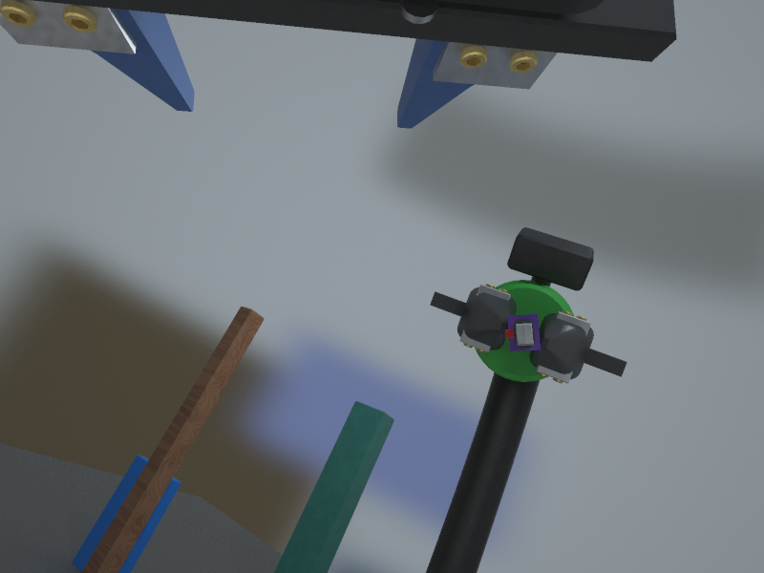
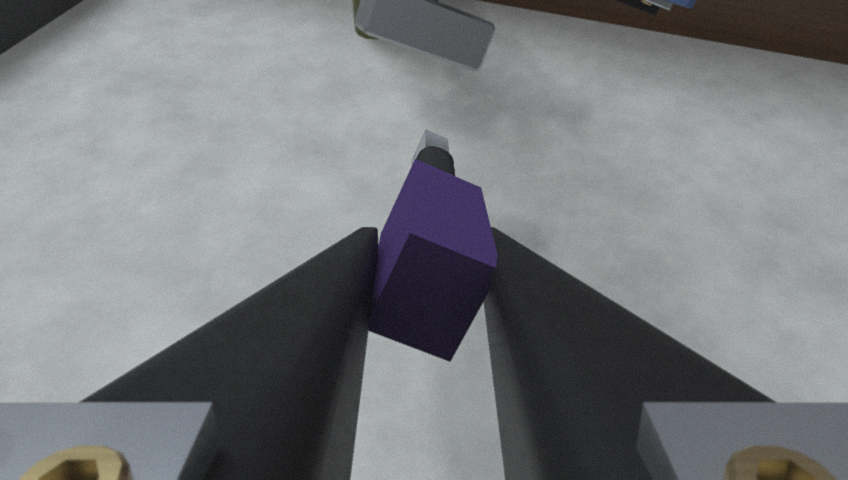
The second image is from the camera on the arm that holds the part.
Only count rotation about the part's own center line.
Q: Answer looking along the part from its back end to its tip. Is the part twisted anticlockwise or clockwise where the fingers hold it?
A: Clockwise
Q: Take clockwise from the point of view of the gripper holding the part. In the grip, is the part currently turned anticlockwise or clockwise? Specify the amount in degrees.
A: 24° clockwise
